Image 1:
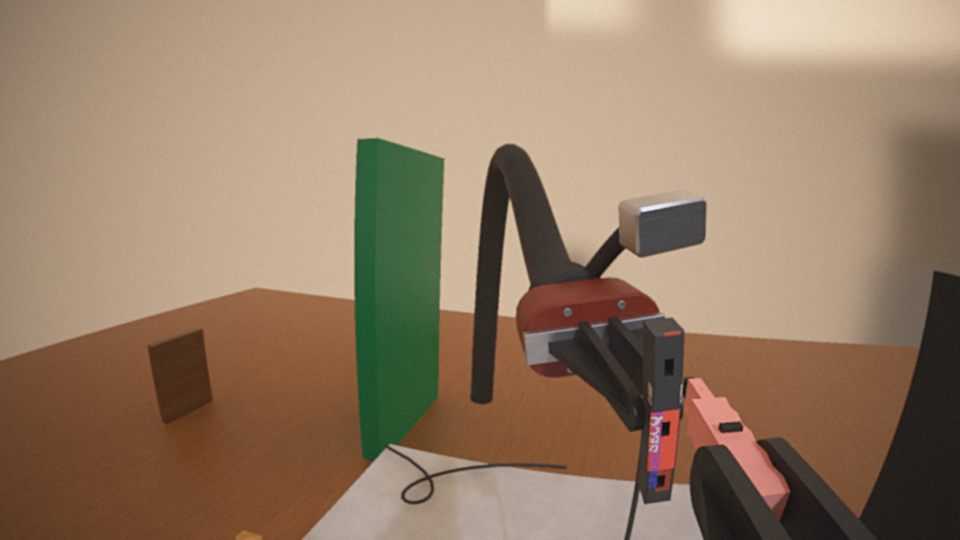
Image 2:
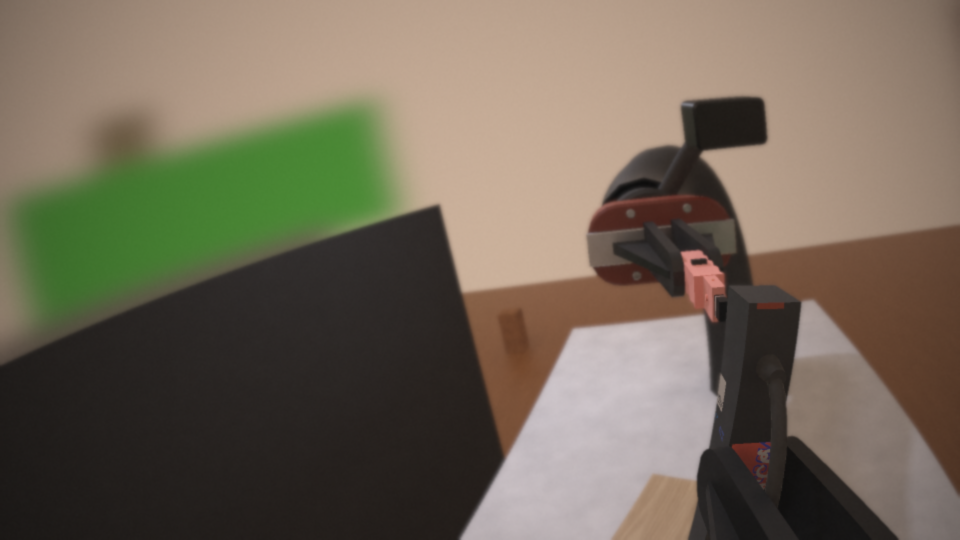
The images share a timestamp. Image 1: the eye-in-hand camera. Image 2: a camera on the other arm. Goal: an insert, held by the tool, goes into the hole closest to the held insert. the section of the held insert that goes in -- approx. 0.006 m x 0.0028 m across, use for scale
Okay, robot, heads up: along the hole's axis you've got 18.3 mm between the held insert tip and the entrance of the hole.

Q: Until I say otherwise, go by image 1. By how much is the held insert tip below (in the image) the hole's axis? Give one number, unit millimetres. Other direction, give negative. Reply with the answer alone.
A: -1.9
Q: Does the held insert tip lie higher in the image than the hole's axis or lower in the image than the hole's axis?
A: Higher
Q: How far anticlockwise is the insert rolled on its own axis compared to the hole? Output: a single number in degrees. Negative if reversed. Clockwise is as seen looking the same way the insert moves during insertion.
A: -5
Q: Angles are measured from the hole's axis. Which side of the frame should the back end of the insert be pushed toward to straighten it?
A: Right
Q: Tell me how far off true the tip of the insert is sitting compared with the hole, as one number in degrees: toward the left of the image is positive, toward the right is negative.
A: -2°
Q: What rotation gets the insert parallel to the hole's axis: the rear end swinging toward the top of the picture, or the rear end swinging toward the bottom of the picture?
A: Down
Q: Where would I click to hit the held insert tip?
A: (686, 385)
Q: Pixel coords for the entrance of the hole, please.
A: (669, 367)
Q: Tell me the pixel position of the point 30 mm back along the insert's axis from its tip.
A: (715, 431)
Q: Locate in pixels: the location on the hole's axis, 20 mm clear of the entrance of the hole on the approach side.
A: (685, 392)
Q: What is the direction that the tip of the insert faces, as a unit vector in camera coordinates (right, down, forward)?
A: [0.16, -0.19, 0.97]
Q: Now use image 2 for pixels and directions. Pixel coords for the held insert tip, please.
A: (724, 311)
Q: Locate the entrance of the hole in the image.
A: (745, 340)
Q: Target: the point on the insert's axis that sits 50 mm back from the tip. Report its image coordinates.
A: (694, 271)
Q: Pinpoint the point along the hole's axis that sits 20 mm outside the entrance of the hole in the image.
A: (724, 316)
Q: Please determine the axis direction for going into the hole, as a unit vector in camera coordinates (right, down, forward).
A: [-0.27, 0.21, -0.94]
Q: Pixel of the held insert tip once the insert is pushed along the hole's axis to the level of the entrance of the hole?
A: (743, 333)
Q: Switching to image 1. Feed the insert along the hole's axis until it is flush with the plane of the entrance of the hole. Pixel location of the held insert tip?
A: (671, 362)
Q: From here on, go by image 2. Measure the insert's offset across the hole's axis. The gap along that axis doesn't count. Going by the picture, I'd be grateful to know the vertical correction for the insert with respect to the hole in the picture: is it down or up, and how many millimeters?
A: Down, 1.7 mm
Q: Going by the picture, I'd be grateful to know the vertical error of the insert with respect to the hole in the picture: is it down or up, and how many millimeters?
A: Up, 1.7 mm
